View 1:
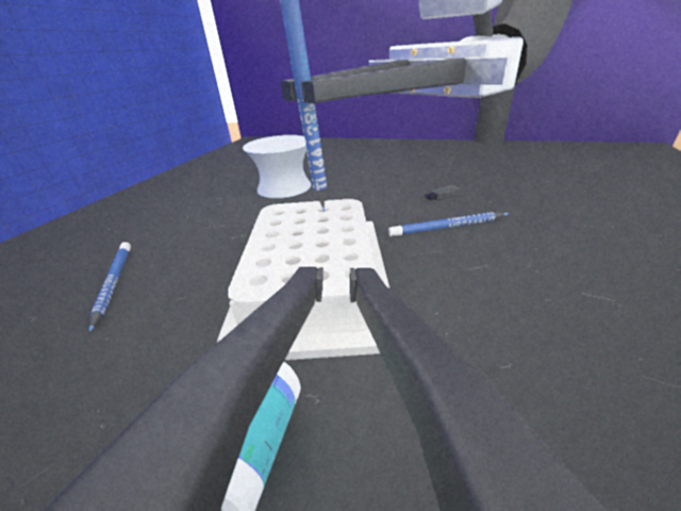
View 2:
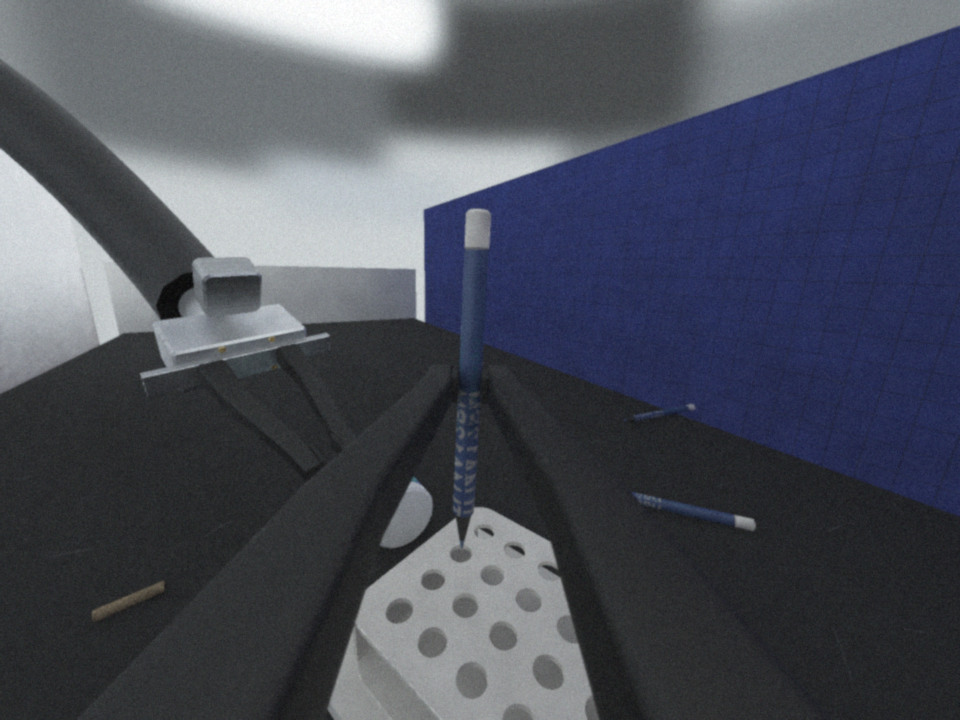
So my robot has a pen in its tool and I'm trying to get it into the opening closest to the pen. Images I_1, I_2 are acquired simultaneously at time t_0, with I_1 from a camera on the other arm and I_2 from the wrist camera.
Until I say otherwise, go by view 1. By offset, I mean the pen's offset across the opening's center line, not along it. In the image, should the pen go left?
Yes
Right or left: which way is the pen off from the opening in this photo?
It's off to the right.
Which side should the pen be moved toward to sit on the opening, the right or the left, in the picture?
left
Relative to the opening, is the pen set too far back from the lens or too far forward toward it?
Too far back from the lens, 1.1 mm.
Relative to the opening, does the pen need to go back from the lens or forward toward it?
Forward toward the lens, 1.1 mm.
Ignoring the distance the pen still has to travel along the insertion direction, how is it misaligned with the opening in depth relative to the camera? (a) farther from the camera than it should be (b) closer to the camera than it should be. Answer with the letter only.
a
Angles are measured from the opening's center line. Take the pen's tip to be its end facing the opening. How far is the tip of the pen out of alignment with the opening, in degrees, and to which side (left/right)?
3 degrees, right
